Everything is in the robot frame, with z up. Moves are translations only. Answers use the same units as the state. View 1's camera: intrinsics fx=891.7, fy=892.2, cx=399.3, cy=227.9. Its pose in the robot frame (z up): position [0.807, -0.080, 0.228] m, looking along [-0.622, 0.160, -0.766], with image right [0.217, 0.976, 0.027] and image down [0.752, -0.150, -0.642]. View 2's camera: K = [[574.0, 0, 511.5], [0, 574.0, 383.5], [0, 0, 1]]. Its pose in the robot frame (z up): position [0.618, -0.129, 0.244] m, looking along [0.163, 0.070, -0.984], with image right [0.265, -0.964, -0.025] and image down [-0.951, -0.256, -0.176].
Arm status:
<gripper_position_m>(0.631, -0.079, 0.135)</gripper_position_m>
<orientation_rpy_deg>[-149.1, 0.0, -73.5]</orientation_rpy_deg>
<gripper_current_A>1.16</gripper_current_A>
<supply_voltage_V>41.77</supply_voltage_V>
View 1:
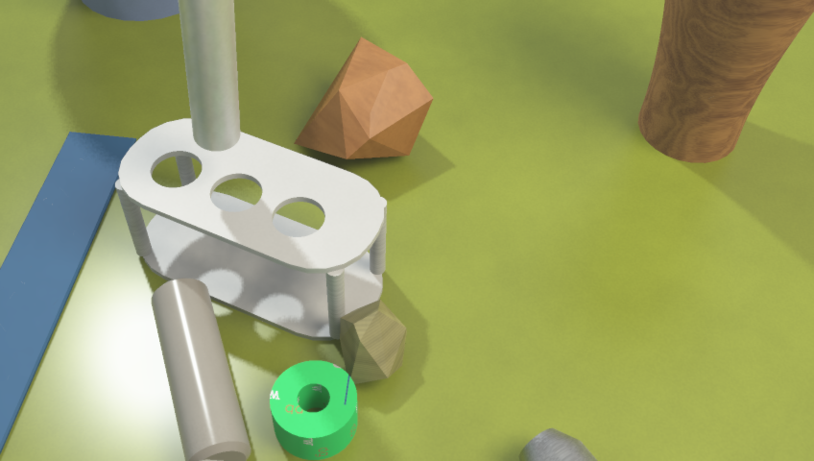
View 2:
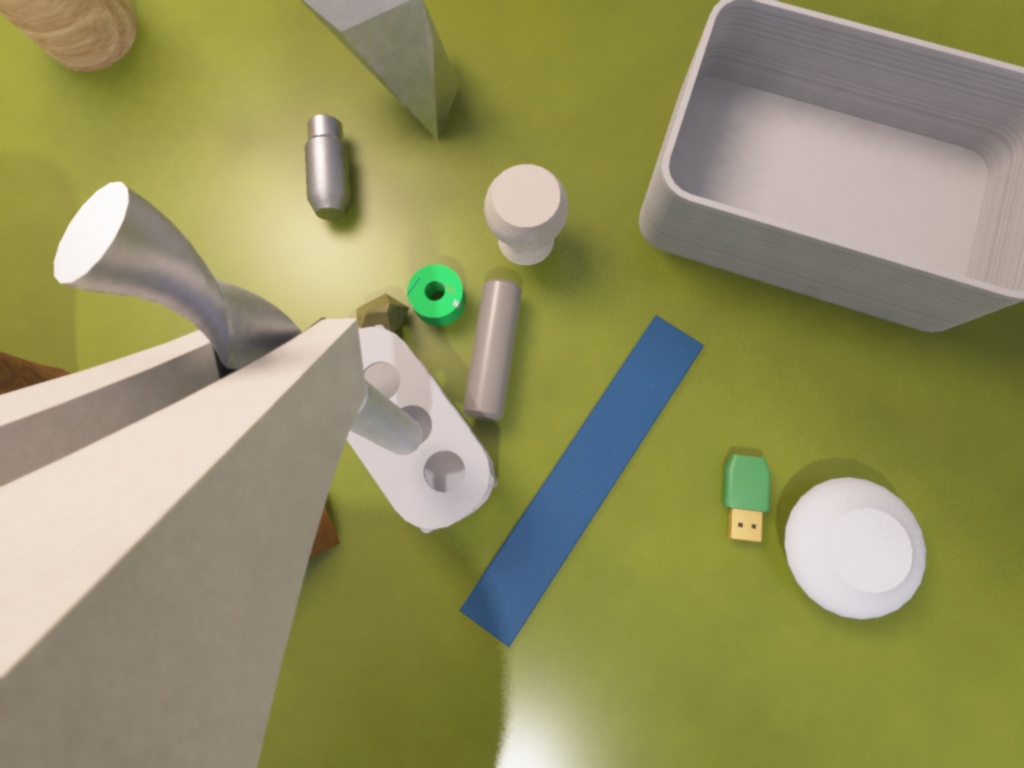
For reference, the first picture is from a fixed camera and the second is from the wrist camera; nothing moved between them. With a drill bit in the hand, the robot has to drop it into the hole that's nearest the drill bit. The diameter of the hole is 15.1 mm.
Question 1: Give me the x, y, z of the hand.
(0.631, -0.079, 0.135)
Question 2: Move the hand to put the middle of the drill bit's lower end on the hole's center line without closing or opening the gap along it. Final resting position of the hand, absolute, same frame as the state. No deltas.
(0.636, -0.076, 0.135)
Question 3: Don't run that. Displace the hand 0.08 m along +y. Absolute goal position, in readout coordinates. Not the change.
(0.631, 0.001, 0.135)
